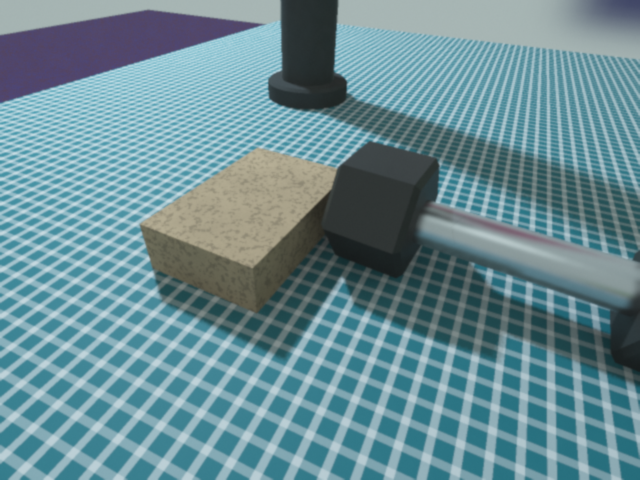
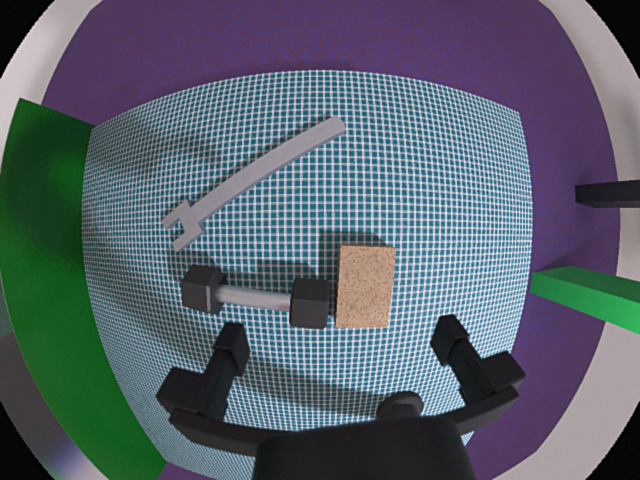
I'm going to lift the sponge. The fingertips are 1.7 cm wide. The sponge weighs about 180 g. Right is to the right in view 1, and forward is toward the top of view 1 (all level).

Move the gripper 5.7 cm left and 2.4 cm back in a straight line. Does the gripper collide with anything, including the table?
No.
